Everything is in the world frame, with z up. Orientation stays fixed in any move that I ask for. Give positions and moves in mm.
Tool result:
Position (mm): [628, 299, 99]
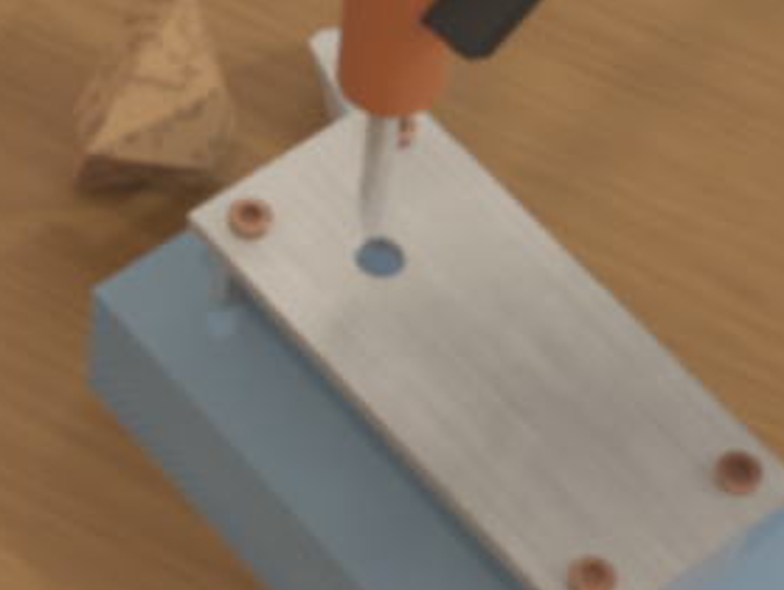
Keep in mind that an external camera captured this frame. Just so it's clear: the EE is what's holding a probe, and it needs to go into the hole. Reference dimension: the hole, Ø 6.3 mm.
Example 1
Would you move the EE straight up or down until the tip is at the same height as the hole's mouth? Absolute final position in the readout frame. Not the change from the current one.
[628, 299, 92]

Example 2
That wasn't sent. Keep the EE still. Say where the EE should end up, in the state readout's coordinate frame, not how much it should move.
[628, 299, 99]
